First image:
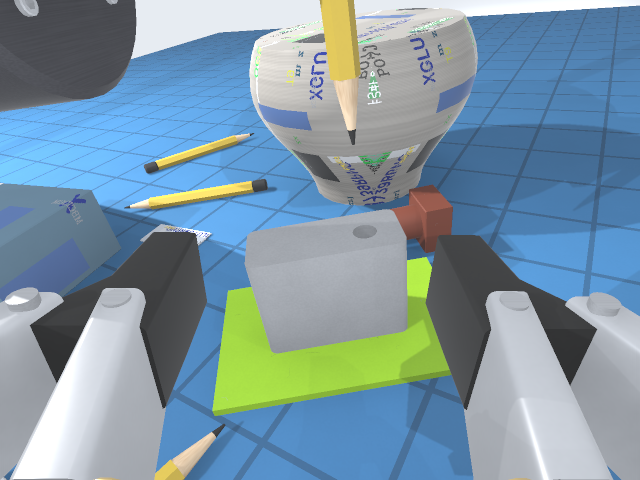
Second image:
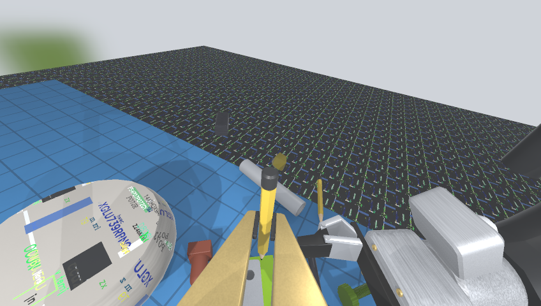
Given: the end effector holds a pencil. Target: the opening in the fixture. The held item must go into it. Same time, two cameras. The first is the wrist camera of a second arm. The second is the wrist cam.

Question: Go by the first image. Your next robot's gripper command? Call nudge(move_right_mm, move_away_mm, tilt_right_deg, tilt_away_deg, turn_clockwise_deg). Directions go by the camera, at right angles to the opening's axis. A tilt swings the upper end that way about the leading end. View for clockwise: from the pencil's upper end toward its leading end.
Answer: nudge(1.2, 8.2, 1, -2, 0)

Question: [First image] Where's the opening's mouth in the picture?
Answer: (364,231)

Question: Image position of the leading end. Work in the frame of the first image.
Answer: (353,144)

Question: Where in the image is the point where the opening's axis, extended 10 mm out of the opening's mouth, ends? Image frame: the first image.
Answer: (362,207)

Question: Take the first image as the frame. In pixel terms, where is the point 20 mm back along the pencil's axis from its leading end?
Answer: (344,70)

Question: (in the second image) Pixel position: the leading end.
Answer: (261,259)

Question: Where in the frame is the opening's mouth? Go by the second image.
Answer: (249,274)

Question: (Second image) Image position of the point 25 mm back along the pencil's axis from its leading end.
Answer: (262,245)

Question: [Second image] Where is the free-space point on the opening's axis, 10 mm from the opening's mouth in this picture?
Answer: (250,270)

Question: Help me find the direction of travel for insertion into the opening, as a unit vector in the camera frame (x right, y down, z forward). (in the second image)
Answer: [-0.10, 0.78, 0.62]

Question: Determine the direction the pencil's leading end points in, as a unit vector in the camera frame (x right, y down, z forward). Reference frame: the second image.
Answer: [-0.07, 0.77, 0.64]

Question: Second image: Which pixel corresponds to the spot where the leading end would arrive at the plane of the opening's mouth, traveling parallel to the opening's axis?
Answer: (258,276)

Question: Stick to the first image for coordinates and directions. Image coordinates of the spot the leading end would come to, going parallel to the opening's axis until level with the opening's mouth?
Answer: (362,245)

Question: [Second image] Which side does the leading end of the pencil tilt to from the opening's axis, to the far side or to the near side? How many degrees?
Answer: 1 degree to the far side

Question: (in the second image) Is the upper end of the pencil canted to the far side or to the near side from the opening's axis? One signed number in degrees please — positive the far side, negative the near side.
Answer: -1

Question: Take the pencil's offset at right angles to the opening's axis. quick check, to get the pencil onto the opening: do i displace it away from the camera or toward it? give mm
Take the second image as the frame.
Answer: away from the camera, 1 mm
